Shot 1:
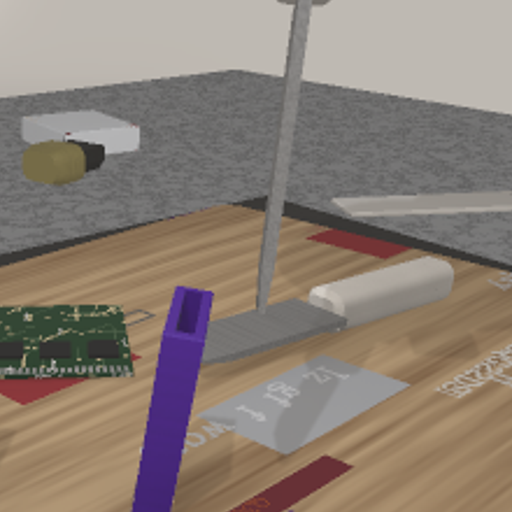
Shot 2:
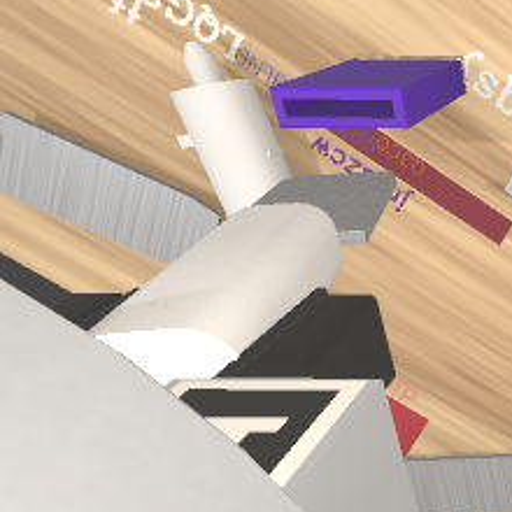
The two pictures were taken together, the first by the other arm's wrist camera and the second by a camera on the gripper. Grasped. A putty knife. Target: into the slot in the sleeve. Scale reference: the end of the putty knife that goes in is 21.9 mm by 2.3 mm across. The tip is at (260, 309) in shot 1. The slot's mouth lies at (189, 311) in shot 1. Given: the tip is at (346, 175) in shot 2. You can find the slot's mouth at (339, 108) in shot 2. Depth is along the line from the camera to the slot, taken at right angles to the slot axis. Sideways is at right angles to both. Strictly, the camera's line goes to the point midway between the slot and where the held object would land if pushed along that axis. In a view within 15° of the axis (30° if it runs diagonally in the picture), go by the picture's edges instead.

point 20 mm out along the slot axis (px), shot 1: (208, 211)
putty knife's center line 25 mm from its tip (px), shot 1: (278, 176)
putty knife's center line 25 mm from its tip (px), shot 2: (325, 200)
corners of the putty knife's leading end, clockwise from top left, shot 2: (300, 175), (390, 170), (391, 176), (301, 180)
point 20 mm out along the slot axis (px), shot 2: (292, 129)
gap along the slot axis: 3.1 mm
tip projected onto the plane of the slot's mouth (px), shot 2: (352, 172)
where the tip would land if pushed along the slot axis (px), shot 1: (256, 323)

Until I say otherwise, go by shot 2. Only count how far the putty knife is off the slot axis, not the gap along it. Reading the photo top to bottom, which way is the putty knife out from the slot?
Toward the bottom

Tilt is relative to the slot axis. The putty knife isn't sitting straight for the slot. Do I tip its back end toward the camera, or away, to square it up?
Away

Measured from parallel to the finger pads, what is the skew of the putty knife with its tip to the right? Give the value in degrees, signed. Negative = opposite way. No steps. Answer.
-16

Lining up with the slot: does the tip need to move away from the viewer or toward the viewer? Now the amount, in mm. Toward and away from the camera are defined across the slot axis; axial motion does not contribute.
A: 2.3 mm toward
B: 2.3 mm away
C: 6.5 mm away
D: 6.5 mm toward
D

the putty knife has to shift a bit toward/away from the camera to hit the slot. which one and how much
toward, 6.5 mm
